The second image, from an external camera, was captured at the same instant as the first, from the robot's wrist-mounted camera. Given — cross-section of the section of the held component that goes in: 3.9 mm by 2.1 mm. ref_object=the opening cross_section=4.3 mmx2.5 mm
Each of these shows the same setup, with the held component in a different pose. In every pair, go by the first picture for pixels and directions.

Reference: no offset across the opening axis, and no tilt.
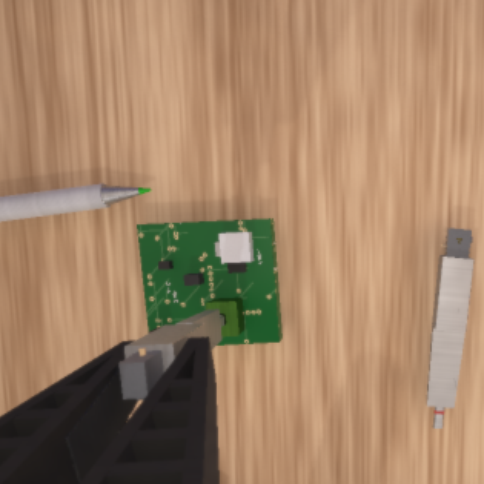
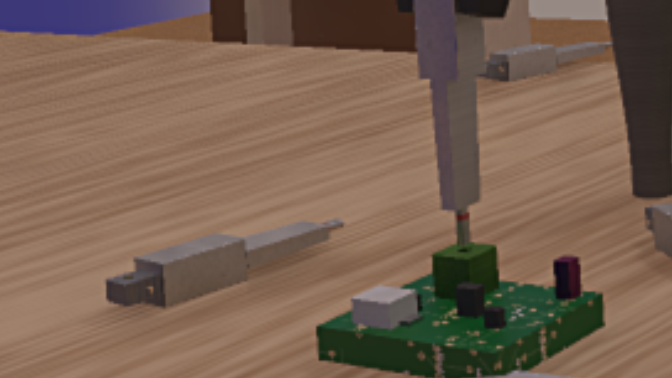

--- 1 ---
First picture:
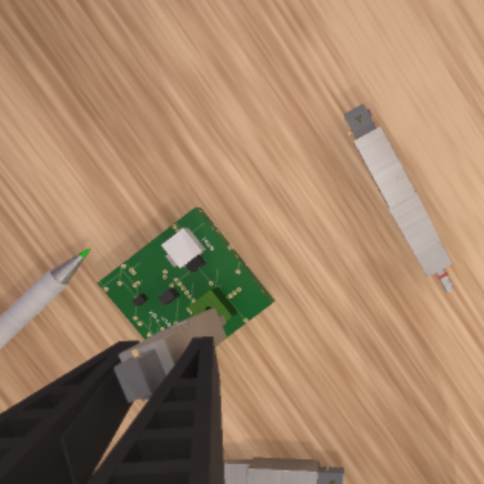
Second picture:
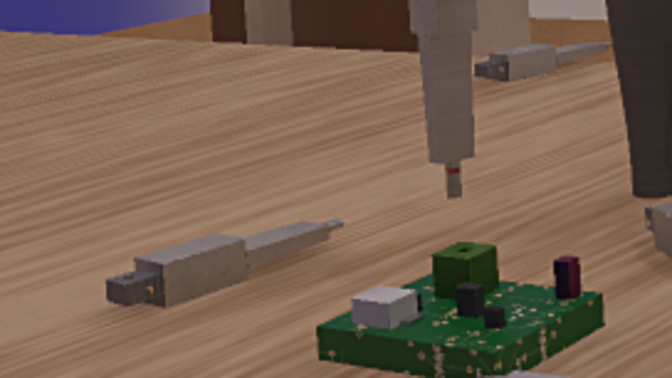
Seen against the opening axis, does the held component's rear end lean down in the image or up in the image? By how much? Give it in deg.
0 degrees

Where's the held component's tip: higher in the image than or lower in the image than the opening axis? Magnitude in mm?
Lower, 0.8 mm

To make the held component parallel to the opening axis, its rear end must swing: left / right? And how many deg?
0 degrees

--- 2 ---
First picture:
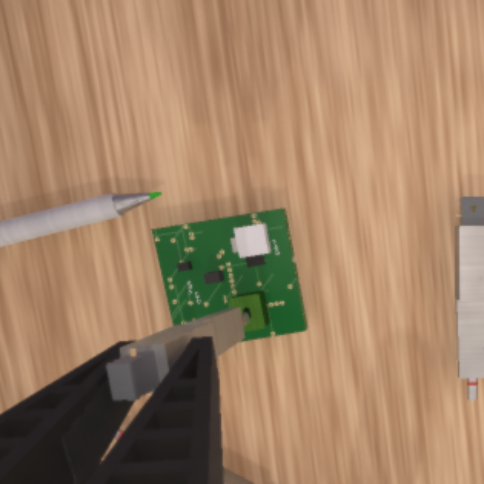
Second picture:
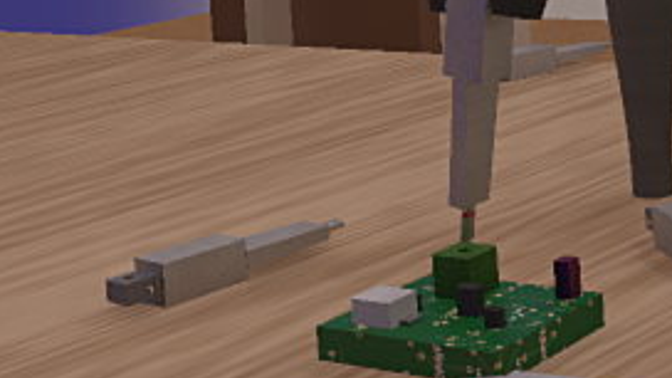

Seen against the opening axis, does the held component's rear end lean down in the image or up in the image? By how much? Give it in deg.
Down, 1 degree

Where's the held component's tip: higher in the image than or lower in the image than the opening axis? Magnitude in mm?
Lower, 1.2 mm

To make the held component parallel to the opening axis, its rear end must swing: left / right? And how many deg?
Right, 9 degrees

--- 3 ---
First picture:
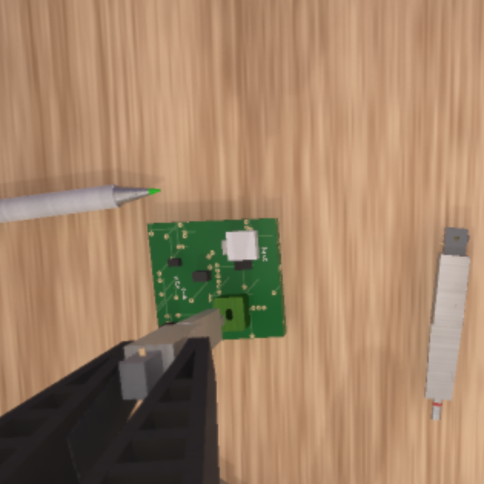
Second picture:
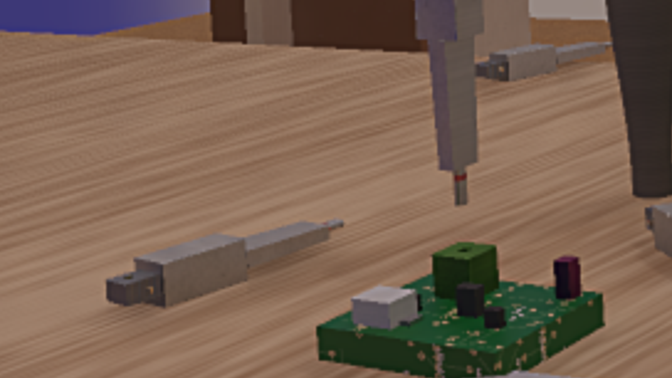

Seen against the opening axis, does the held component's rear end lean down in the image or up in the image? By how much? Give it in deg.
0 degrees

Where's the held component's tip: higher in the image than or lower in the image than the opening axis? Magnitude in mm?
0.0 mm

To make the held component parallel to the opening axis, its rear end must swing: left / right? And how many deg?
0 degrees

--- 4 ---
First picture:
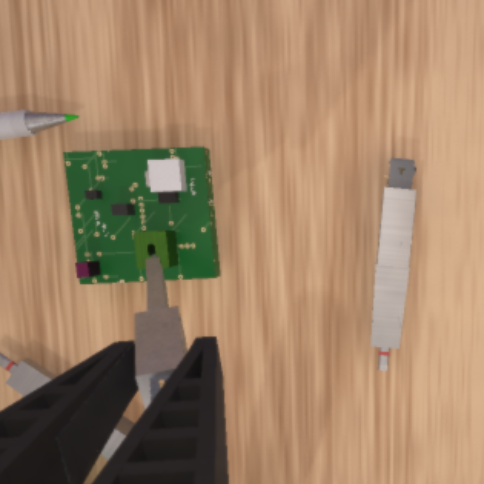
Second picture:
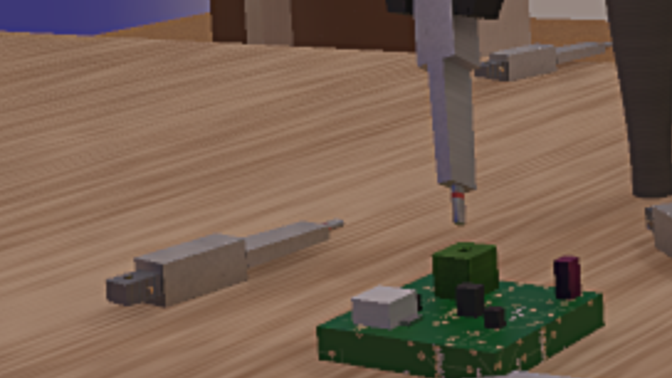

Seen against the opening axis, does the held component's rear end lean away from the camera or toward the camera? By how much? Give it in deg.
Toward, 16 degrees

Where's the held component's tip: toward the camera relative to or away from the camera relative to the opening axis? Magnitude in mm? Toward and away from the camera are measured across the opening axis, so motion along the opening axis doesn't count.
Toward, 2.4 mm

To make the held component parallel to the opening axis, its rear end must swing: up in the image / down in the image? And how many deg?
Up, 27 degrees
